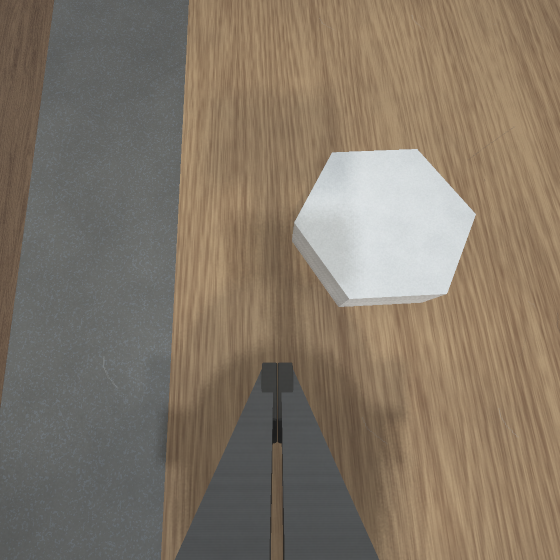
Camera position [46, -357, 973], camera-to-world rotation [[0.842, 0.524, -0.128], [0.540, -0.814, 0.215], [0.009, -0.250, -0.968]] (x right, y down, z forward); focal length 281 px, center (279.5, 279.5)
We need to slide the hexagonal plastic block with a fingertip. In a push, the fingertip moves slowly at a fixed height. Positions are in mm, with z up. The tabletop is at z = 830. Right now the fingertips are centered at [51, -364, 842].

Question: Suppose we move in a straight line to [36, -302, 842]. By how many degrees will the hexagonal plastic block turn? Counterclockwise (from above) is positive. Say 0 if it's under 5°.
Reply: -14
